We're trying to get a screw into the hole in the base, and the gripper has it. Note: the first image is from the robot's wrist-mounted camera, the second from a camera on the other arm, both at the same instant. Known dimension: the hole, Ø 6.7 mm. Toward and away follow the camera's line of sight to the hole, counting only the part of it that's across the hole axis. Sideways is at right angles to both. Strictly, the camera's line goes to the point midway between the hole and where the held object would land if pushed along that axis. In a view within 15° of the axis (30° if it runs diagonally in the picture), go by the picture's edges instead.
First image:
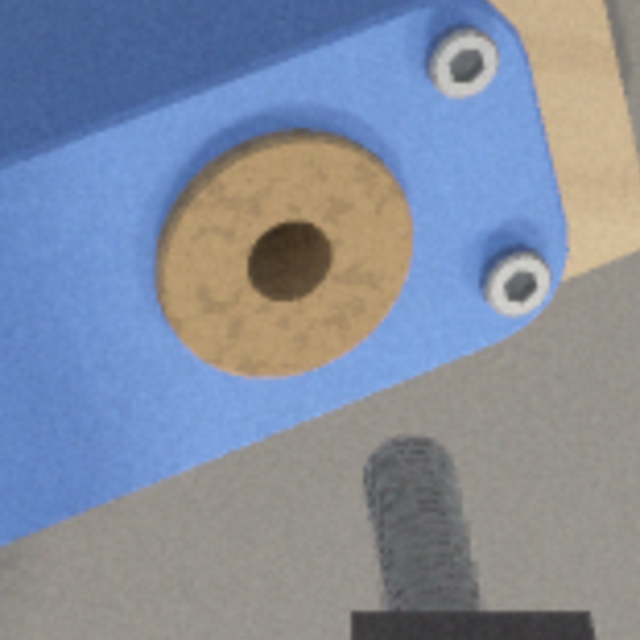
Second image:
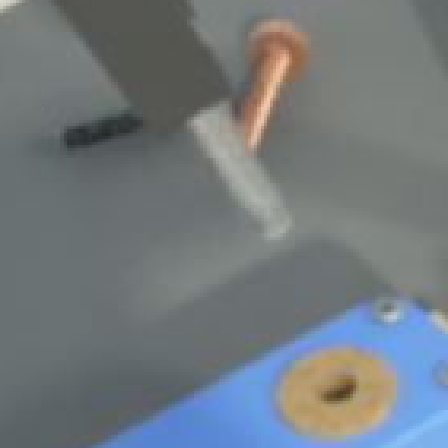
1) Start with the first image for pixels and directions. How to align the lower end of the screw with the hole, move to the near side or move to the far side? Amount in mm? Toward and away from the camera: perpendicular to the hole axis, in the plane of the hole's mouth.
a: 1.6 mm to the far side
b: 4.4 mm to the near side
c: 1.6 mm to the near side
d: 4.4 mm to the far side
d

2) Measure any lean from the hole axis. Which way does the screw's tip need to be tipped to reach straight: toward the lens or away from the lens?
Toward the lens, by 8°.
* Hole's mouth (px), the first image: (289, 261)
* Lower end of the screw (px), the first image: (408, 473)
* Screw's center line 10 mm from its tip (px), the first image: (425, 565)
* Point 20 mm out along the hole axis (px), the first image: (383, 393)
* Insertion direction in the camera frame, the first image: [-0.31, -0.34, 0.89]
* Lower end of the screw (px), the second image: (275, 224)
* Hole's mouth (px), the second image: (335, 387)
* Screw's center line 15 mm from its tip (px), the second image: (231, 154)
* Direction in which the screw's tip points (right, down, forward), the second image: [0.33, 0.55, 0.77]
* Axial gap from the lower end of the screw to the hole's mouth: 34.1 mm
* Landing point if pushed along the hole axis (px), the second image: (309, 382)
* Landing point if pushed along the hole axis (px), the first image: (243, 233)
